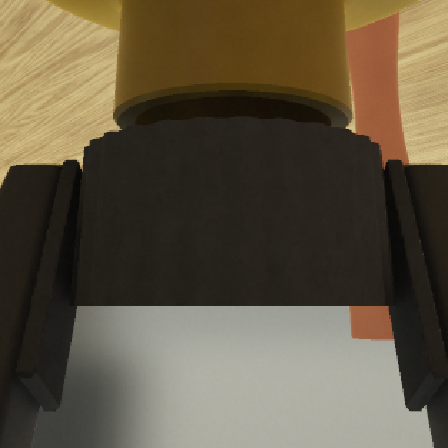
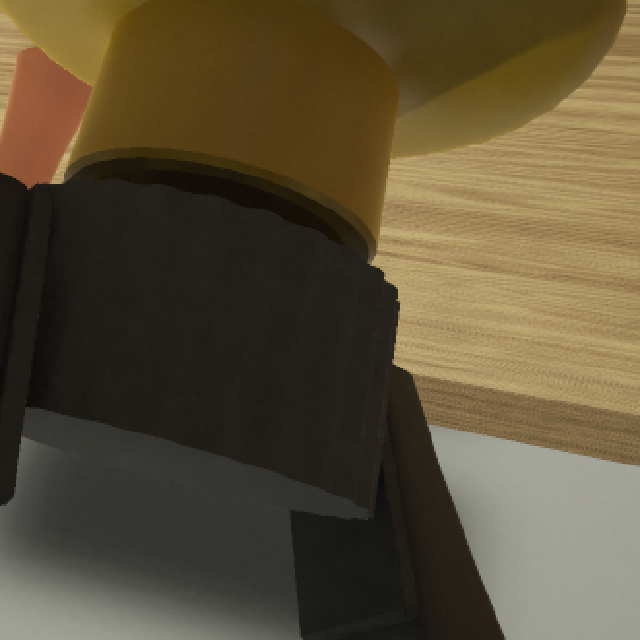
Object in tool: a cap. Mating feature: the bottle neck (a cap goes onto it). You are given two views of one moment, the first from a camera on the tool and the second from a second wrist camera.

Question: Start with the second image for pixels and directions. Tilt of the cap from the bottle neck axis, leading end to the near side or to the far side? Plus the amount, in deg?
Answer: 0°
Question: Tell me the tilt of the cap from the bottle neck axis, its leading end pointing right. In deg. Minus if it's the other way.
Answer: 0
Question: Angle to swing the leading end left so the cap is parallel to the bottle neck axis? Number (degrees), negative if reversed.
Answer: 0
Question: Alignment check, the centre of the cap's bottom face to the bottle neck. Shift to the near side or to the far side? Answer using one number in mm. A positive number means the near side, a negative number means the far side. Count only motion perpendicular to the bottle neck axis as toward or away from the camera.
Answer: 0.7
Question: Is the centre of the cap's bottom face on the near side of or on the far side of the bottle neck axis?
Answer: Far side
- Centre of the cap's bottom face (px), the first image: [232, 157]
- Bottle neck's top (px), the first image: [232, 126]
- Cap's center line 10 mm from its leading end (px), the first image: [232, 257]
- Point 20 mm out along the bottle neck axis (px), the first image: [232, 336]
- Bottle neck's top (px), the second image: [214, 228]
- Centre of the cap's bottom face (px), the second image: [199, 266]
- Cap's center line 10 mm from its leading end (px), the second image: [167, 397]
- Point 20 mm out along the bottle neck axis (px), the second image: [149, 501]
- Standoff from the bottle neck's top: 3.1 mm
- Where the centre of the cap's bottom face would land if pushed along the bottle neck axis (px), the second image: [208, 230]
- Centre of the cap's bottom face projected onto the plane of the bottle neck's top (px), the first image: [232, 128]
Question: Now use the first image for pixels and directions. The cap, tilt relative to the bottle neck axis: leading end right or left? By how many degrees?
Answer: 0°
